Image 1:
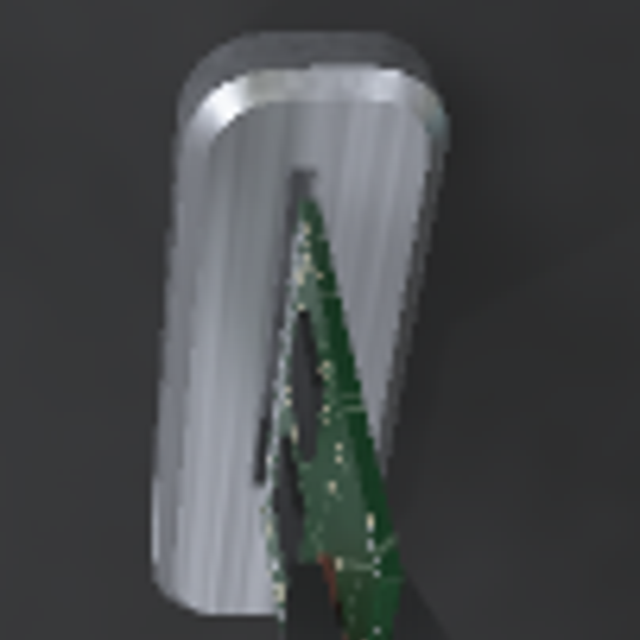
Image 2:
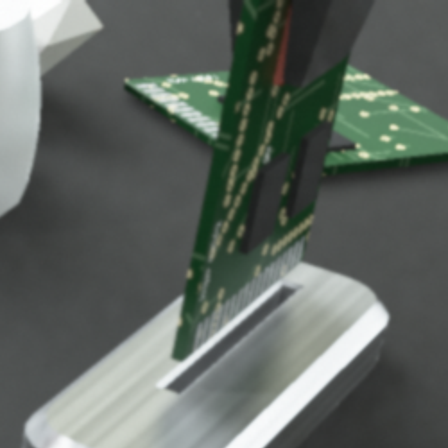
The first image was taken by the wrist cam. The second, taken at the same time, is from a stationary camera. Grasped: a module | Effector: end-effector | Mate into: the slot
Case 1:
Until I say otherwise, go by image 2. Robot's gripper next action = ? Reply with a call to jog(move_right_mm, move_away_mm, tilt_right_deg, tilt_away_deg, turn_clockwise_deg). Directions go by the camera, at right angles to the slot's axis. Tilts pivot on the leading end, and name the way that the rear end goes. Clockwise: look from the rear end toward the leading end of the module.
jog(0.0, 0.0, 0, 0, 0)
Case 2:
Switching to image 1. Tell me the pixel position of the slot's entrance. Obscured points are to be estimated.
(283, 342)
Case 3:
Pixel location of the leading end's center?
(287, 365)
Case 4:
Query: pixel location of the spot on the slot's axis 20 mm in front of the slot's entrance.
(310, 492)
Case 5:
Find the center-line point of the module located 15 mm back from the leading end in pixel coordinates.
(307, 478)
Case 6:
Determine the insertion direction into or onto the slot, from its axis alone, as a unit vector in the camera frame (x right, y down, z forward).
[0.00, -0.70, 0.72]
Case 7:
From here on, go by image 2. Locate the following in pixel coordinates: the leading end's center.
(239, 308)
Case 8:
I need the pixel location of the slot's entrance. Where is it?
(234, 333)
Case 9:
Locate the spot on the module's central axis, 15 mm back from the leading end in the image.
(265, 190)
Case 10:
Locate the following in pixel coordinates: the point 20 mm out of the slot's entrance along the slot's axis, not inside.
(268, 176)
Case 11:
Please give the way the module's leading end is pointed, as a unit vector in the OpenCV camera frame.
[-0.12, 0.87, 0.48]
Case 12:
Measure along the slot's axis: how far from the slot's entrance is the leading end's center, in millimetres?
3.3 mm
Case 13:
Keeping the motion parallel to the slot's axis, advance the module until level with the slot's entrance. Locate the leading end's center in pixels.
(234, 333)
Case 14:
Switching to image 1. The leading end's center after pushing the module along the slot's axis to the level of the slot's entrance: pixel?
(283, 342)
